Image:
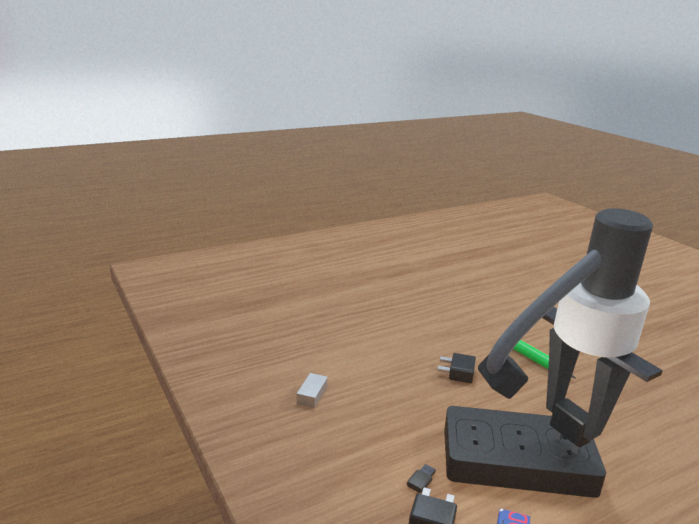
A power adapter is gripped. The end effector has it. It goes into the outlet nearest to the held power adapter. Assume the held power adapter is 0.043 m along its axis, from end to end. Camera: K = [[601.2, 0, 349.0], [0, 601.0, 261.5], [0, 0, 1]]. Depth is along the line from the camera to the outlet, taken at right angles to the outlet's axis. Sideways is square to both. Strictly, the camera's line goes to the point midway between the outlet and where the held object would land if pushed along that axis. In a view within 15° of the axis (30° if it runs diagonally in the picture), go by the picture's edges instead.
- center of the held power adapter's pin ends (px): x=566, y=445
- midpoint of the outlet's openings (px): x=567, y=444
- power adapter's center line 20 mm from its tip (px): x=570, y=429
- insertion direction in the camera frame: [-0.04, 0.91, 0.41]
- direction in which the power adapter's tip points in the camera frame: [-0.03, 0.90, 0.44]
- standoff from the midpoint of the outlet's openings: 1.9 mm
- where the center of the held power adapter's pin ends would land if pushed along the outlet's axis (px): x=566, y=446
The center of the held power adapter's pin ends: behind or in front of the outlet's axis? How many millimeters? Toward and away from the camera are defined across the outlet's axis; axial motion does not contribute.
3.9 mm in front
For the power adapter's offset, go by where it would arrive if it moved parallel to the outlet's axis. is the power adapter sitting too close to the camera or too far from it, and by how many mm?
too close to the camera, 3.9 mm
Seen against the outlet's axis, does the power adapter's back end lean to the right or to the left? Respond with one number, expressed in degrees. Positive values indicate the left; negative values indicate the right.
-1
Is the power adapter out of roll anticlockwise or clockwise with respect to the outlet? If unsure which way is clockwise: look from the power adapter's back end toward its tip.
anticlockwise
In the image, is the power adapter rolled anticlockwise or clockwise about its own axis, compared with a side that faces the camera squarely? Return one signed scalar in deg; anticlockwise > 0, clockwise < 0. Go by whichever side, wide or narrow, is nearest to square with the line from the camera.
-32
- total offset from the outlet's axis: 3.9 mm
